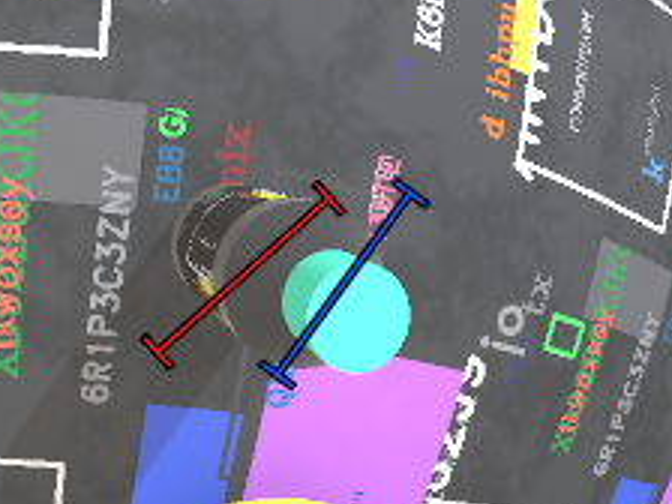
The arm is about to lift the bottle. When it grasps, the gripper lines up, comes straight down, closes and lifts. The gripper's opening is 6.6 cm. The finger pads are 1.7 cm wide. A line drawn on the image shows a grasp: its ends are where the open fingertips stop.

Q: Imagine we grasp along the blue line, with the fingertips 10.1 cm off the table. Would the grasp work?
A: Yes
